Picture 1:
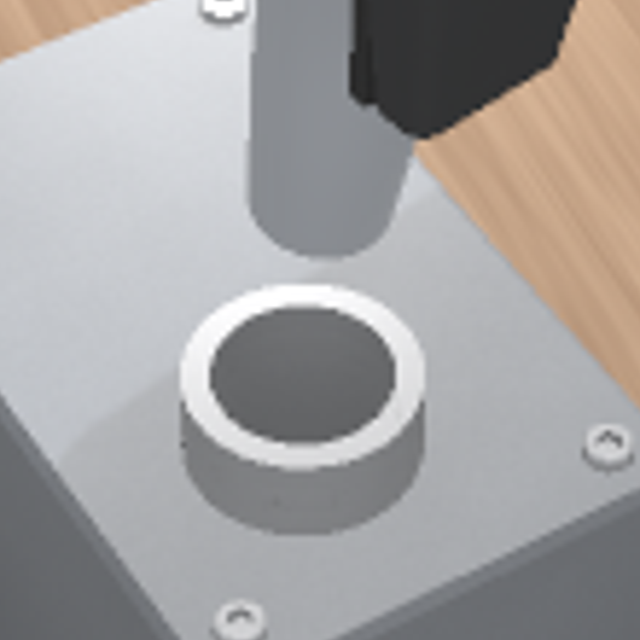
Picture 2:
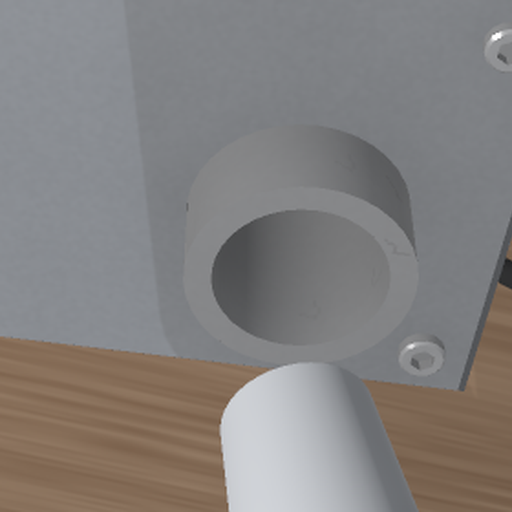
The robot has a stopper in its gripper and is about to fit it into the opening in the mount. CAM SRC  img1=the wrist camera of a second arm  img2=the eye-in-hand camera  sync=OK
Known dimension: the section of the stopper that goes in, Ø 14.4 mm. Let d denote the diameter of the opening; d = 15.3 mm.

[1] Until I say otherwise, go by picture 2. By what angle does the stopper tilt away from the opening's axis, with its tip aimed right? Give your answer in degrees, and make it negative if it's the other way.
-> -10

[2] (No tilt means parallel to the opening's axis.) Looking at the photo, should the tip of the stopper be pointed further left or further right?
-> It should be pointed further right.

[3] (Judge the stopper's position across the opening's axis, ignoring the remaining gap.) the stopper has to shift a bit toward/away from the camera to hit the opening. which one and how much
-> away, 2 mm

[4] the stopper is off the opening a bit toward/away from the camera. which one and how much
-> toward, 2 mm

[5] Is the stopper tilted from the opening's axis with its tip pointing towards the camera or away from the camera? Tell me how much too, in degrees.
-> 1 deg towards

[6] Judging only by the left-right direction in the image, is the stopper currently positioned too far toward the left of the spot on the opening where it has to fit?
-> Yes

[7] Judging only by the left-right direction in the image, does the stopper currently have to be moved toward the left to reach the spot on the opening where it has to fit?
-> No
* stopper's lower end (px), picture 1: [320, 198]
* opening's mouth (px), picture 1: [303, 373]
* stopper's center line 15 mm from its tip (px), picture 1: [341, 82]
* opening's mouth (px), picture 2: [300, 279]
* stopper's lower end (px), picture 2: [297, 419]
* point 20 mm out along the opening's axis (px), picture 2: [306, 460]
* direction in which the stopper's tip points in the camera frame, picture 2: [-0.17, -0.52, 0.84]
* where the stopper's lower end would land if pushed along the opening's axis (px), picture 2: [293, 257]
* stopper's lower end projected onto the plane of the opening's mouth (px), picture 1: [320, 354]
